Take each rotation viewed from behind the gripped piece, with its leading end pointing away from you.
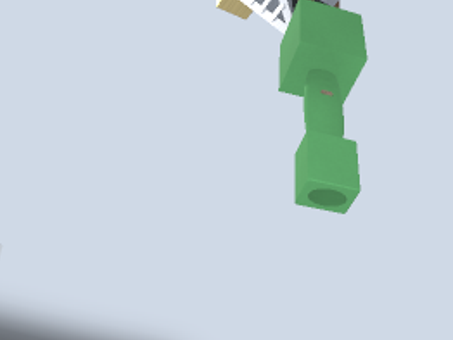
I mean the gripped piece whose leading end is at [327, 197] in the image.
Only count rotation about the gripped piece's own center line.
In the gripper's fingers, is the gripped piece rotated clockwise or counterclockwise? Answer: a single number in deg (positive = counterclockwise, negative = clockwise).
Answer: -16
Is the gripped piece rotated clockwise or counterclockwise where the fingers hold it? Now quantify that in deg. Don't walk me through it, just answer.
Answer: clockwise, 16°
